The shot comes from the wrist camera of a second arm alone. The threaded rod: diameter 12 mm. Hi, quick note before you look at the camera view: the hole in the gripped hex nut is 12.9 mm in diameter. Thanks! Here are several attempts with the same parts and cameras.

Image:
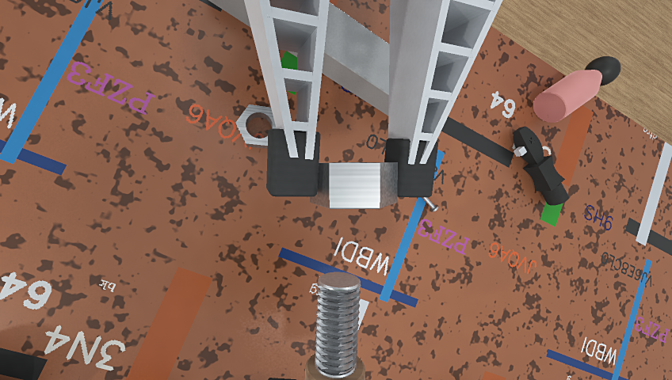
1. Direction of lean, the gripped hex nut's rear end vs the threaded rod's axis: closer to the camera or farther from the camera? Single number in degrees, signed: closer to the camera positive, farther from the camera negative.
1
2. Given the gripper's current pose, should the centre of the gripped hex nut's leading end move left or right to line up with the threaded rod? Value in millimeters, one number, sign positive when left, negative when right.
2.7
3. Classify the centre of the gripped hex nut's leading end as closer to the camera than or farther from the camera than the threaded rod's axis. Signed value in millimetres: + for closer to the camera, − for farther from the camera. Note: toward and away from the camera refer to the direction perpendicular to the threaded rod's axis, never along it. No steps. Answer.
3.2
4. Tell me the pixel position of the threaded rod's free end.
(339, 279)
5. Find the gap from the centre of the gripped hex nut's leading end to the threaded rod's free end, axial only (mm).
21.5 mm

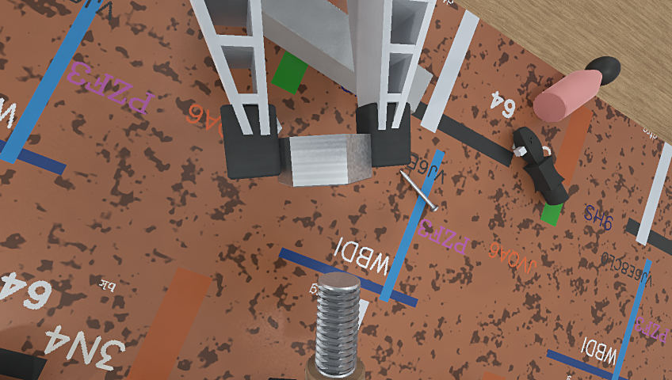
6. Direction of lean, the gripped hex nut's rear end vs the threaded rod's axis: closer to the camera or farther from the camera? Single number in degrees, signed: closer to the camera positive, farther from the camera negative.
4
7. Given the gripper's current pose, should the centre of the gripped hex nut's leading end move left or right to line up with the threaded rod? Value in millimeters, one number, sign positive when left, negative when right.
-4.8
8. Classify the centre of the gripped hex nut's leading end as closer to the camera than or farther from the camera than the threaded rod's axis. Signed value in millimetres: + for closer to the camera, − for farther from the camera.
8.6
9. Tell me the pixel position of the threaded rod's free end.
(339, 279)
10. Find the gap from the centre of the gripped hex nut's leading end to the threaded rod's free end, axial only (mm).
27.2 mm

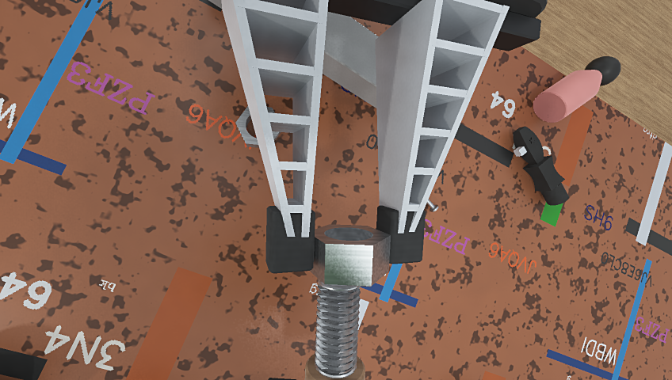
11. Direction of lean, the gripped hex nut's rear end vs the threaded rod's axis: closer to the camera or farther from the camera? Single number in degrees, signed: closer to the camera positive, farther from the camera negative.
2
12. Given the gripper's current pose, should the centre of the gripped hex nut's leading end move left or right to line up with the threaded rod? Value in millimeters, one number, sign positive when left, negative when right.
2.0
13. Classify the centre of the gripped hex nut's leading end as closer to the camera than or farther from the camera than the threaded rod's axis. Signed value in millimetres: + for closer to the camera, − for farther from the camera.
0.5
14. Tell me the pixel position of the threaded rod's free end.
(339, 279)
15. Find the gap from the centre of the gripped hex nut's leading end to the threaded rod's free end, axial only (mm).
2.8 mm

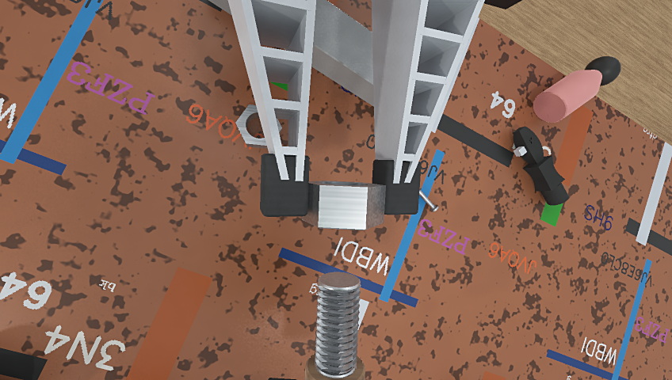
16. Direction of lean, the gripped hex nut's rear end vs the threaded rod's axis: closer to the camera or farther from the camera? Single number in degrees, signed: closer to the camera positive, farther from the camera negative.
0
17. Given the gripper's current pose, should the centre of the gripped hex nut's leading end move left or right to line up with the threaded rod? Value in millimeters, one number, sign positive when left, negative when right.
0.0
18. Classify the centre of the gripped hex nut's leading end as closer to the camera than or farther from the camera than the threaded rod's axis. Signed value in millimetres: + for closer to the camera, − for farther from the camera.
0.0
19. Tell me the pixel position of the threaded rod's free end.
(339, 279)
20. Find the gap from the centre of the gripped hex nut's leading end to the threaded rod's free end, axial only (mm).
15.9 mm

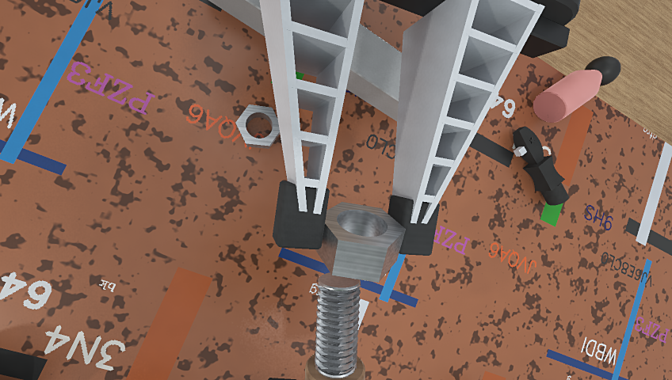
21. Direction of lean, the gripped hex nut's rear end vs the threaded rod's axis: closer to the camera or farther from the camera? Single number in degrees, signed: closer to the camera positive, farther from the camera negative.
19
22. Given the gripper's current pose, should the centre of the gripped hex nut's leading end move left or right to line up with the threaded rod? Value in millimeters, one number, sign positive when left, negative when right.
3.9
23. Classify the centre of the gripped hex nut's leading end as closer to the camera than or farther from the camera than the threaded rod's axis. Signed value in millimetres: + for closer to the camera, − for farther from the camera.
1.2
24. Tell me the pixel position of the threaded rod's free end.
(339, 279)
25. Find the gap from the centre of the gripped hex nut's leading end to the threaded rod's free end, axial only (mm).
7.4 mm

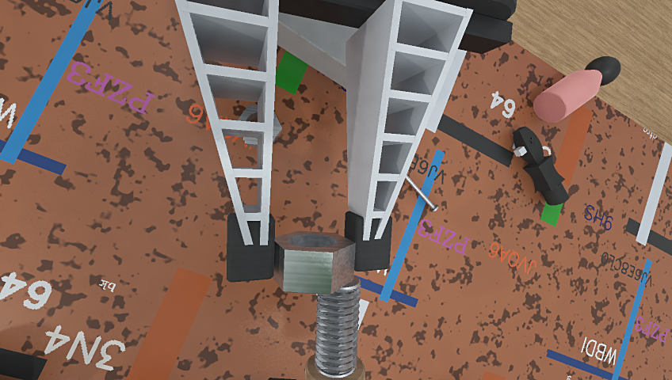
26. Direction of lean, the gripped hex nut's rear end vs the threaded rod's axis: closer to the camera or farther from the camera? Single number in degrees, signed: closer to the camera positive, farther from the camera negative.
0
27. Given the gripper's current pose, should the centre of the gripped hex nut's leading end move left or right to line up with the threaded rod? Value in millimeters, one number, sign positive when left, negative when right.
-7.5
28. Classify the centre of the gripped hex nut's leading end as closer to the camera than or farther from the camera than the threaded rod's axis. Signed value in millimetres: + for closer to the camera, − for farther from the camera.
2.1
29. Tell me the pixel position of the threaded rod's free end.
(339, 279)
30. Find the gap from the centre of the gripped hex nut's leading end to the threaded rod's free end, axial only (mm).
0.9 mm

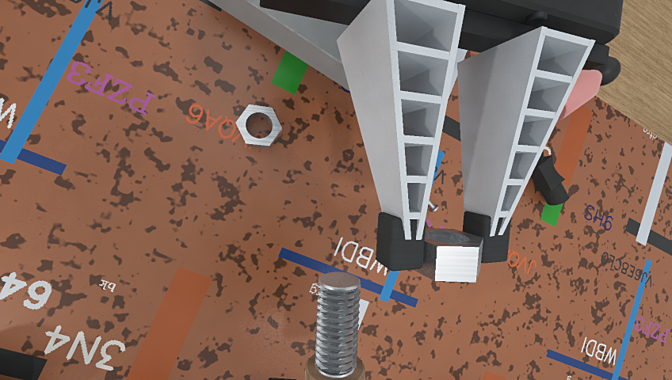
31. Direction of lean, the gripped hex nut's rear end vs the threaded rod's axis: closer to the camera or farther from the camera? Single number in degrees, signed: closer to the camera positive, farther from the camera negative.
3
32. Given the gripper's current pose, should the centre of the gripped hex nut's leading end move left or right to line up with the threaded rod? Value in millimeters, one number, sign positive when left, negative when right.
29.1
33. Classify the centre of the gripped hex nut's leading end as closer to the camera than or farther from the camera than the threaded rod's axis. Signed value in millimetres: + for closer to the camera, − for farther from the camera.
-16.9
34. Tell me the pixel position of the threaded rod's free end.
(339, 279)
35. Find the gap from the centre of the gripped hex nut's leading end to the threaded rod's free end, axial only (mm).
0.7 mm

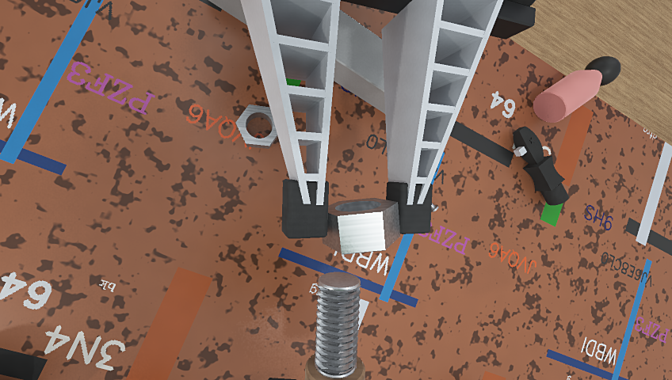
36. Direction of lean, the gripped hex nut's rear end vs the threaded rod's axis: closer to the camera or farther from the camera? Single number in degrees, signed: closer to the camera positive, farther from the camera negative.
4
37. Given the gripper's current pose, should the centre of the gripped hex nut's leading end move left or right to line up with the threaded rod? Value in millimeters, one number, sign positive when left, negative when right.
5.6
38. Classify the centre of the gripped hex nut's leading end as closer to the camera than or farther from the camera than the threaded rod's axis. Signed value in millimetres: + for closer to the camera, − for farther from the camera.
-5.2
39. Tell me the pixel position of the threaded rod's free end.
(339, 279)
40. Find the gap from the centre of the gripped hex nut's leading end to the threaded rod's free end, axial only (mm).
9.7 mm
